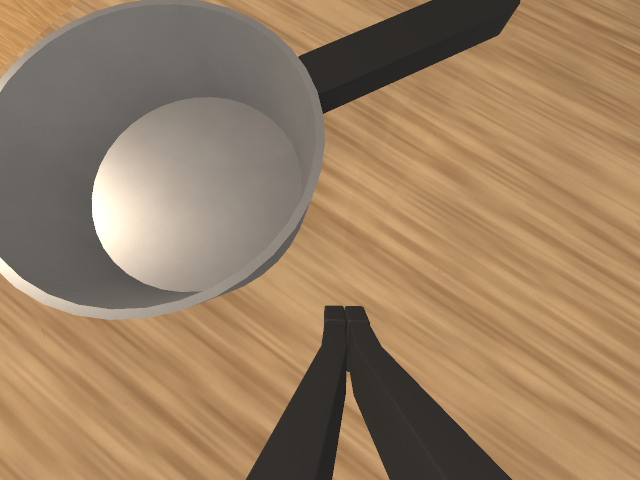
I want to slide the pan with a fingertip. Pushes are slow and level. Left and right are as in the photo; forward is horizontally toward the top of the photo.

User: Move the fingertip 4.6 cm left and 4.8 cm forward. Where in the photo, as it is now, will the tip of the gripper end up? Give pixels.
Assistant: (236, 216)

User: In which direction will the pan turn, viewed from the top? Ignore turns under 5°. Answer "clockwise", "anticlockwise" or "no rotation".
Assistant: no rotation

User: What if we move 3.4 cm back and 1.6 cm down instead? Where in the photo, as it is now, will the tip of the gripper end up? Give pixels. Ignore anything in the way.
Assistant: (341, 409)

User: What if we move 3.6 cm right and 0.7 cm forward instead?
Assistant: (431, 311)

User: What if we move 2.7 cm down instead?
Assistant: (339, 325)
